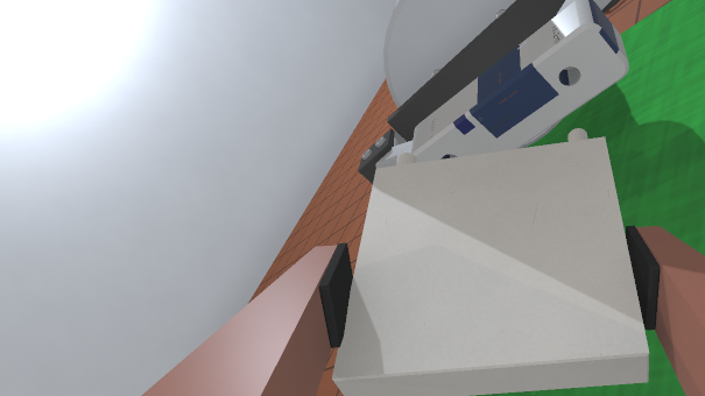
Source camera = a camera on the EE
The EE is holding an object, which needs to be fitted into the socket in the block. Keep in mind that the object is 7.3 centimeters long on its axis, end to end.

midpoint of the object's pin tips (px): x=490, y=146
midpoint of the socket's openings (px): x=506, y=121
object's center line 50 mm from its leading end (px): x=489, y=288
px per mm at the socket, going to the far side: 2.7
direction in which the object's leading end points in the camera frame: [0.02, -0.73, 0.68]
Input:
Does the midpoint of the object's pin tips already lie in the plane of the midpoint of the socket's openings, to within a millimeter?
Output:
no
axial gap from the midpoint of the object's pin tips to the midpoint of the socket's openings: 20 mm
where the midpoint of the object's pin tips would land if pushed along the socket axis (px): x=491, y=105
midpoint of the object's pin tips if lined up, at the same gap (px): x=506, y=163
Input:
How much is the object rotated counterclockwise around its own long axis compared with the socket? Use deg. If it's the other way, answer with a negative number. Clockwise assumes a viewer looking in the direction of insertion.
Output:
-31
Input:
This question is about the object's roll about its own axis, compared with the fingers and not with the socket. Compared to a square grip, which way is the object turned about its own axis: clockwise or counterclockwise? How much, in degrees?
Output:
counterclockwise, 8 degrees
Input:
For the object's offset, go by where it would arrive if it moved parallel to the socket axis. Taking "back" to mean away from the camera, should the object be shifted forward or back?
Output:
back
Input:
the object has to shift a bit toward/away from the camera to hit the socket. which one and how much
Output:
away, 6 mm
